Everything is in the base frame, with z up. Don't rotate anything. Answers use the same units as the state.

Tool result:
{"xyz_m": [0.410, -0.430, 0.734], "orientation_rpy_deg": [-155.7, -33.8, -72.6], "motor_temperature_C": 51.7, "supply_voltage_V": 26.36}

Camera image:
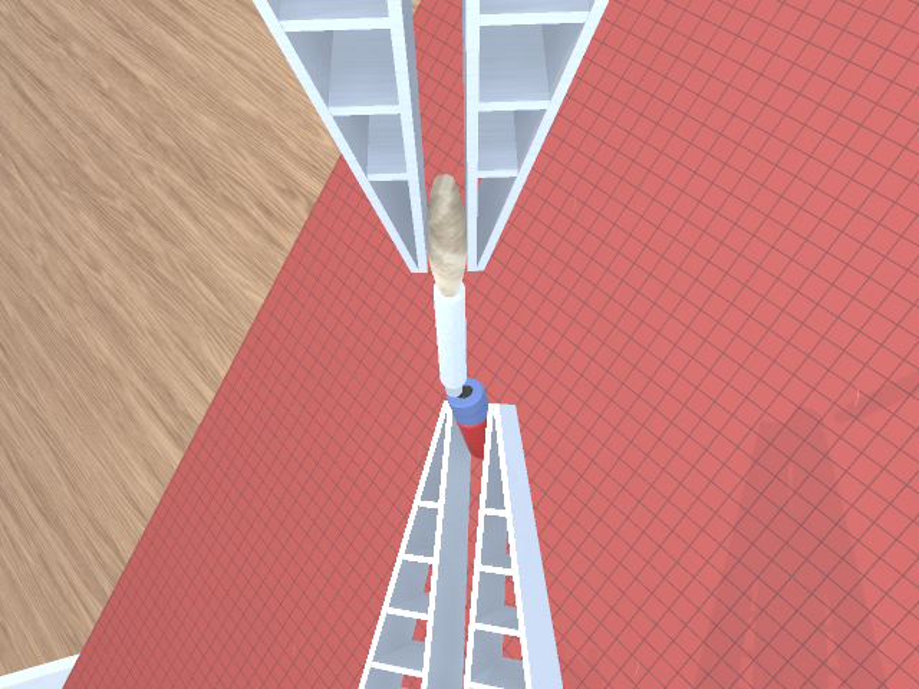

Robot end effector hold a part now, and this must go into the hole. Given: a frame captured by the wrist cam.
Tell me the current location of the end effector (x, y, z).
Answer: [0.410, -0.430, 0.734]
